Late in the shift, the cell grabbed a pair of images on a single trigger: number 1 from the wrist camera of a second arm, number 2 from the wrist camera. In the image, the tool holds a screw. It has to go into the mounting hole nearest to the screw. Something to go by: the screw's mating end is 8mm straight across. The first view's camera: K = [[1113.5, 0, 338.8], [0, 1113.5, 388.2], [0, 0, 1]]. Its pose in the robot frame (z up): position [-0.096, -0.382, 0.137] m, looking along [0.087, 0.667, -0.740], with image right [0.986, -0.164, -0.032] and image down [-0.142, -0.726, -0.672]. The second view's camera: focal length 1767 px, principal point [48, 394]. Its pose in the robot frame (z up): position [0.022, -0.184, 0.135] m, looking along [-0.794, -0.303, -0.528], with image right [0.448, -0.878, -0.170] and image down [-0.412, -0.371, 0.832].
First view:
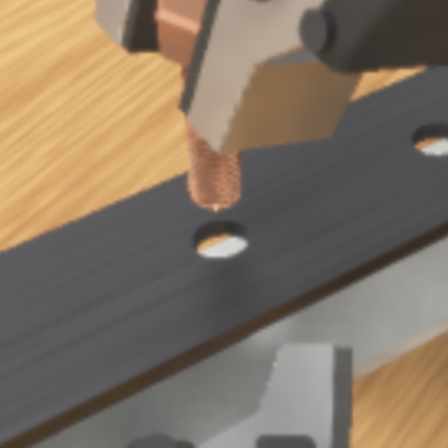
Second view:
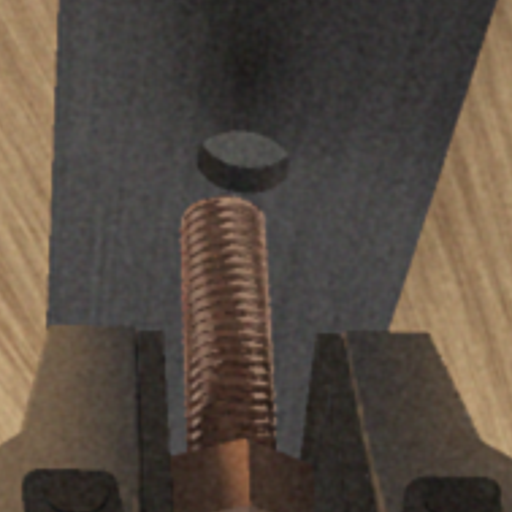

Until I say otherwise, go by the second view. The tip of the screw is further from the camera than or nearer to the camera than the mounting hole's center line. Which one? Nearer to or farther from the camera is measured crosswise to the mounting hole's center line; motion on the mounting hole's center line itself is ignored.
nearer

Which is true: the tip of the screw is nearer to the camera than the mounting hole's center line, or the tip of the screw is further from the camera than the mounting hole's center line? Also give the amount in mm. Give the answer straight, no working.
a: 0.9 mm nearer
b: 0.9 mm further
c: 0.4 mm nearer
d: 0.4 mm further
a

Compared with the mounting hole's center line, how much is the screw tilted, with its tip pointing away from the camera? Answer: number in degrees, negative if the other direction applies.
0.0

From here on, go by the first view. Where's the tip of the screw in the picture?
[215, 192]

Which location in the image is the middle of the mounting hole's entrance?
[220, 238]

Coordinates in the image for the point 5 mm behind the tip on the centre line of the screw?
[214, 168]

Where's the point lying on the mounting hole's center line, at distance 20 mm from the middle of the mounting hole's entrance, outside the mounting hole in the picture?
[205, 132]

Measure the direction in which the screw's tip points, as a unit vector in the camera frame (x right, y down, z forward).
[-0.06, 0.58, 0.81]

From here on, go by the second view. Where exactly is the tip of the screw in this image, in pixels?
[222, 220]

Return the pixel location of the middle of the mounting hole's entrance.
[242, 163]

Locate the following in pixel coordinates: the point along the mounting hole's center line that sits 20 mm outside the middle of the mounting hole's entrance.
[218, 331]

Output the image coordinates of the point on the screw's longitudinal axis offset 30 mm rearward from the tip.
[233, 500]

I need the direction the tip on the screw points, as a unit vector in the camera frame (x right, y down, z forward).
[0.02, -0.84, 0.53]

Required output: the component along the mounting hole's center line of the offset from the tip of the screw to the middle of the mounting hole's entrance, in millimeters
8.0 mm

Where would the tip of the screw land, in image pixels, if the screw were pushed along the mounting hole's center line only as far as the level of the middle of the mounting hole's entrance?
[232, 155]

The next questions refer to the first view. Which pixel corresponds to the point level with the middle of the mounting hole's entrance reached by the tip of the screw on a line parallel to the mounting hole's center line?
[221, 232]
